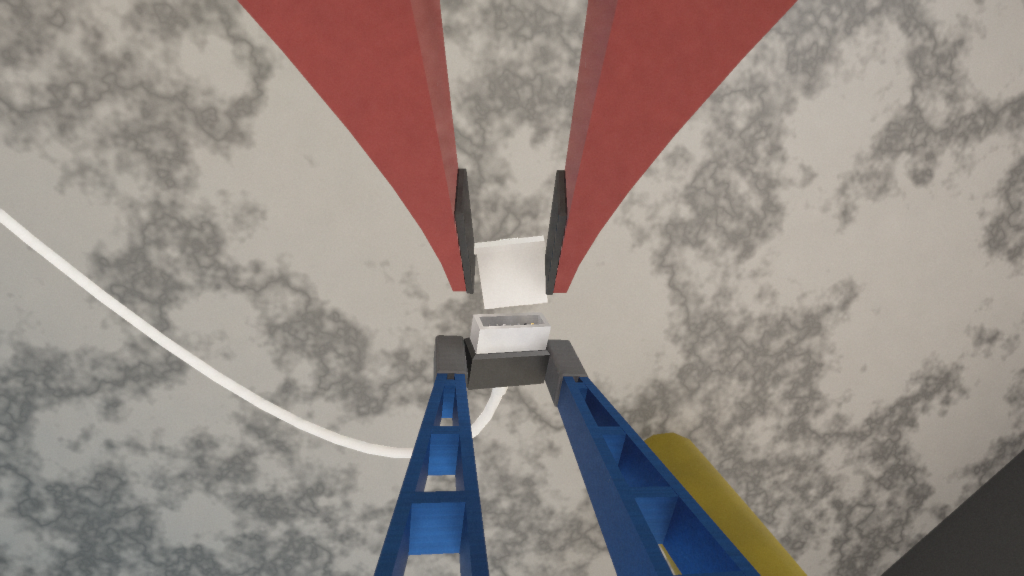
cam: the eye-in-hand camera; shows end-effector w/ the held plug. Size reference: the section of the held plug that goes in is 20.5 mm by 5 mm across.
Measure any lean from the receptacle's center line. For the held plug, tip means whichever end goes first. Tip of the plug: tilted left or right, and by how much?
Right by 16°
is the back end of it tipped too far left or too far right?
left
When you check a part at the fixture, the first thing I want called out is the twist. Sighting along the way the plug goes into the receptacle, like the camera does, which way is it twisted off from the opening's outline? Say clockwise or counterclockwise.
clockwise
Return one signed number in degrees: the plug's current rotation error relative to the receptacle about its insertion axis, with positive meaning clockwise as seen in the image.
17
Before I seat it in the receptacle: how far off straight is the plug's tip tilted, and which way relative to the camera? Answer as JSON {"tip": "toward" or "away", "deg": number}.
{"tip": "toward", "deg": 4}
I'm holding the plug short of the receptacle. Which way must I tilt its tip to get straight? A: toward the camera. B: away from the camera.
B
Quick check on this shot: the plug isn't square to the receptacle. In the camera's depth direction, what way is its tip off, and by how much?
Toward the camera, 4°
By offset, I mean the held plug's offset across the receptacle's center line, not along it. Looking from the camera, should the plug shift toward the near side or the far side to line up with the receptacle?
Near side
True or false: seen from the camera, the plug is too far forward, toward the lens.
False
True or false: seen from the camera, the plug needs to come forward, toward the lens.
True
